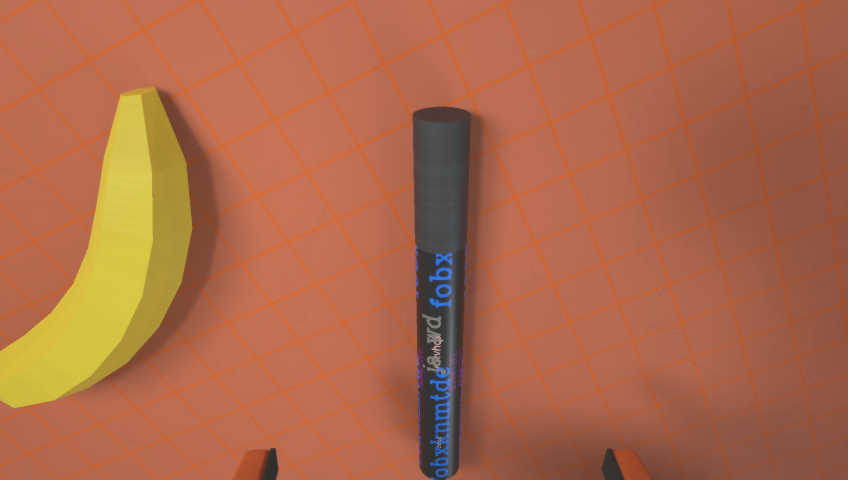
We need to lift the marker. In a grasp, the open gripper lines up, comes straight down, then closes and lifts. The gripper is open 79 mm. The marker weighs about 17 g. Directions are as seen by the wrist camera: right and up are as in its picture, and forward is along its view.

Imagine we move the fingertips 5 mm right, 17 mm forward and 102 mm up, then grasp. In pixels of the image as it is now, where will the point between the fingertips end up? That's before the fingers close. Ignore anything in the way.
[457, 57]

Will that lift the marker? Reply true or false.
false

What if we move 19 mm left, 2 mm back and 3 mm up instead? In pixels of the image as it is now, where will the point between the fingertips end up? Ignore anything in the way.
[361, 449]

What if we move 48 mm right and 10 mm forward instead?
[626, 443]

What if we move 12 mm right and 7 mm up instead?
[493, 430]

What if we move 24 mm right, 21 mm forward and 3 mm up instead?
[526, 416]
